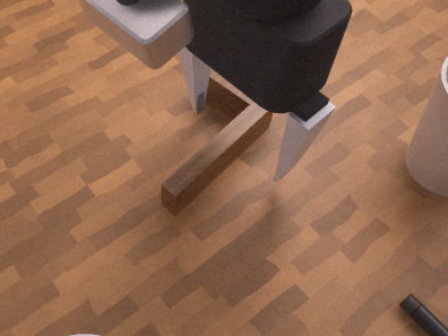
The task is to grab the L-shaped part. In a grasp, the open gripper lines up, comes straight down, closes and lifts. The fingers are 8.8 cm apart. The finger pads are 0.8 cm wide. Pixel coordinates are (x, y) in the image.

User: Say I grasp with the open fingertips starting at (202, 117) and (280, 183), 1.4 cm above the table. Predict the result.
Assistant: It's held firmly, and lifts cleanly.
